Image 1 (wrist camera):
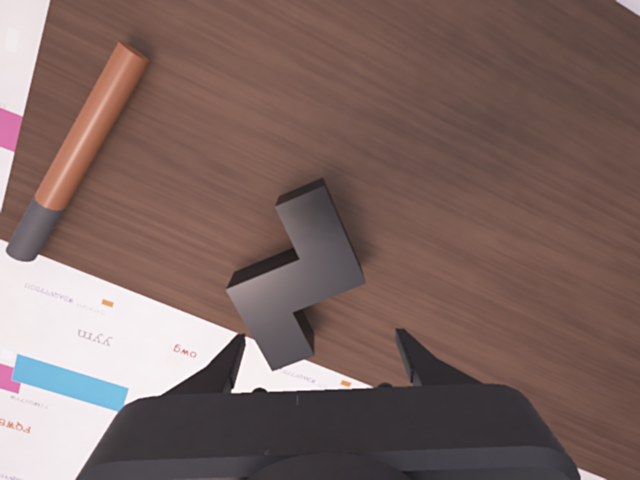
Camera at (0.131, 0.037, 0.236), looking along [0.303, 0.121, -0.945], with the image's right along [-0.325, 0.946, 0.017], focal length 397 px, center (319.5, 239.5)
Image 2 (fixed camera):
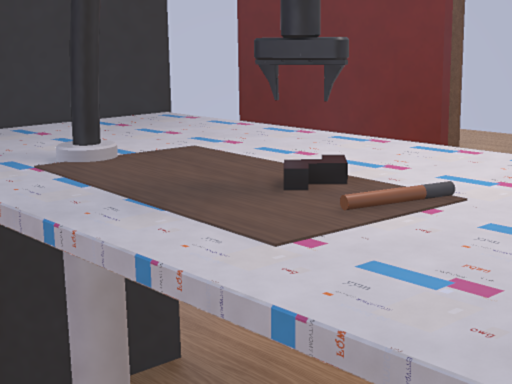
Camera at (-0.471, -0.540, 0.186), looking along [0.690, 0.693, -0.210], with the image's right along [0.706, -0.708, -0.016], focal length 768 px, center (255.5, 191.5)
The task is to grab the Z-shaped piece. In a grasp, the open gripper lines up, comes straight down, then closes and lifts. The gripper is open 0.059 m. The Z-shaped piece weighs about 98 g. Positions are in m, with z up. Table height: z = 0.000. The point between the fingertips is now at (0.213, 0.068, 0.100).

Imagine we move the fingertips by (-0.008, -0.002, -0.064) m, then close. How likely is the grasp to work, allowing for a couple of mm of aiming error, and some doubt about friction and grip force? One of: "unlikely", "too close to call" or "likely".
unlikely
